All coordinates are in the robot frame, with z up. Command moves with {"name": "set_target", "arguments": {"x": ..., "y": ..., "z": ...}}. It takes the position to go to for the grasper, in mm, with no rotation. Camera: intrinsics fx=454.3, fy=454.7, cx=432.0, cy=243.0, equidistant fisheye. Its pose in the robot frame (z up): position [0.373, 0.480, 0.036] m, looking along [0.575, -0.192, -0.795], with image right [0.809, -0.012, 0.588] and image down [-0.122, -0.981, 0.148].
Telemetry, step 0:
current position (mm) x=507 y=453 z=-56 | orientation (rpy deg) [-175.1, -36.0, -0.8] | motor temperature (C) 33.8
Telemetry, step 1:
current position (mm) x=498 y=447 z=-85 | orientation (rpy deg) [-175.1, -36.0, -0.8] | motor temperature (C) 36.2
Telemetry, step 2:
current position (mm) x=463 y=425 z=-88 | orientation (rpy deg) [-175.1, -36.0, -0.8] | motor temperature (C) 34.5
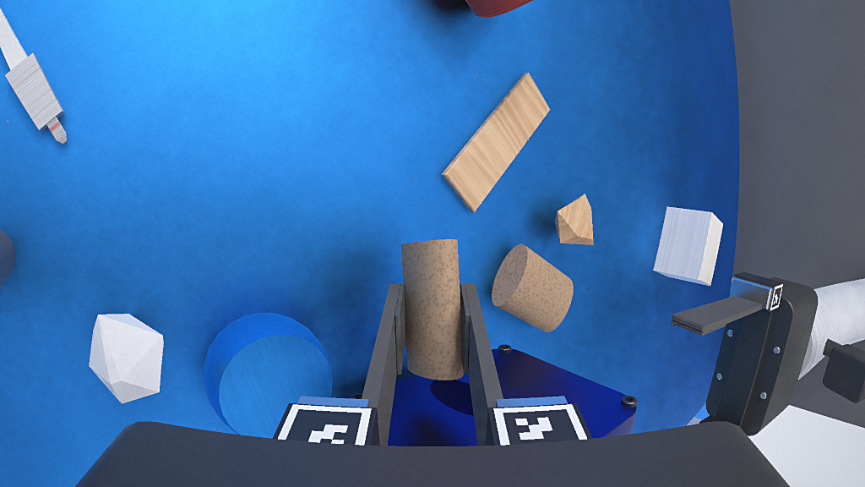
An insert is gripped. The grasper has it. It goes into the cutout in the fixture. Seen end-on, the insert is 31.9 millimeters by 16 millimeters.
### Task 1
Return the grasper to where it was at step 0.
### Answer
{"name": "set_target", "arguments": {"x": 507, "y": 453, "z": -56}}

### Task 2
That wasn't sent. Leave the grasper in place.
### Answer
{"name": "set_target", "arguments": {"x": 463, "y": 425, "z": -88}}

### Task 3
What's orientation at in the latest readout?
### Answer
[-175.1, -36.0, -0.8]
